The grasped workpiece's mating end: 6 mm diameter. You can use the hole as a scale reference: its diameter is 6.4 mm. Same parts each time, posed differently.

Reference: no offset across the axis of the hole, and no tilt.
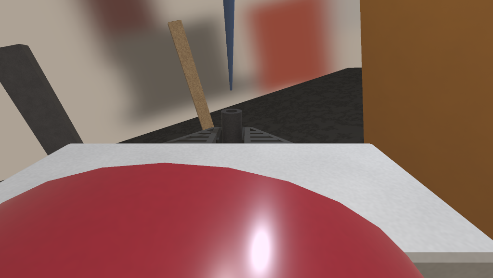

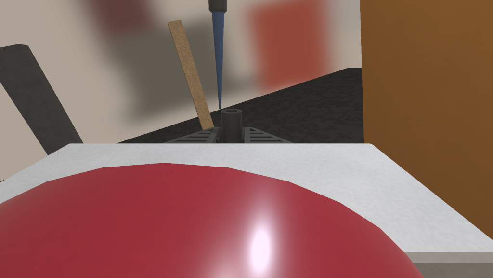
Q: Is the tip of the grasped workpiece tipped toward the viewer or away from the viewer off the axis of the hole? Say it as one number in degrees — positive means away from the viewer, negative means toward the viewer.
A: 0.3
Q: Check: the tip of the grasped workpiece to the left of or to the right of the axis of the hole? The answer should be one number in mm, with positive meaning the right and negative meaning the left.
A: -6.3
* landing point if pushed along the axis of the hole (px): (220, 109)

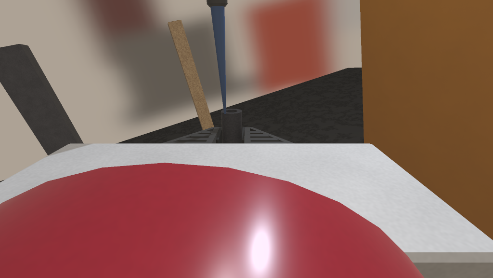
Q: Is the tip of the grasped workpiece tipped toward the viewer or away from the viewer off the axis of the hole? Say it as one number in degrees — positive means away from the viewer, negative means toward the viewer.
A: 4.7
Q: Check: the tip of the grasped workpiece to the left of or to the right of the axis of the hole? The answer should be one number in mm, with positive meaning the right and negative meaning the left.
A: -3.5
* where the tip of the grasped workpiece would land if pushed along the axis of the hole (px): (225, 113)
